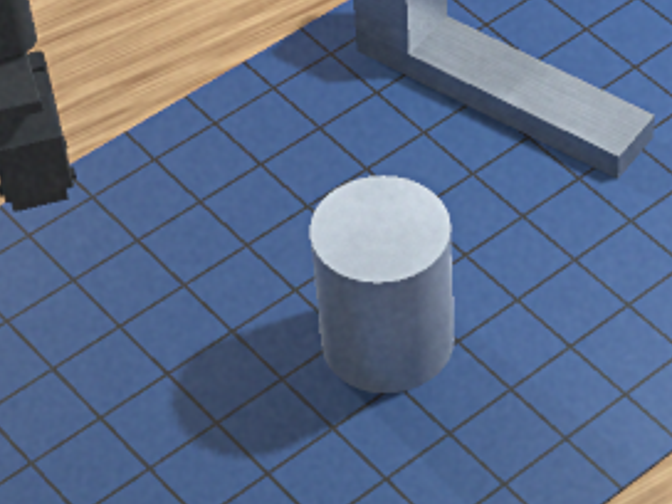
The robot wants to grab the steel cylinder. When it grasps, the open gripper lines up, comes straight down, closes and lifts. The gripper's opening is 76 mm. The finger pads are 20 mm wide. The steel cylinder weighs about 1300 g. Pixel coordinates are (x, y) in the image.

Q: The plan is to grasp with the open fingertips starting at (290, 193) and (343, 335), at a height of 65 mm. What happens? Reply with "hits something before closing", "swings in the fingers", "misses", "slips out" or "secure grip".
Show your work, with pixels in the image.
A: Way in: clear.
The fingers overlap it by 7 mm from their tips.
They meet a corner or a slope.
That's too steep for friction to hold.
Answer: slips out
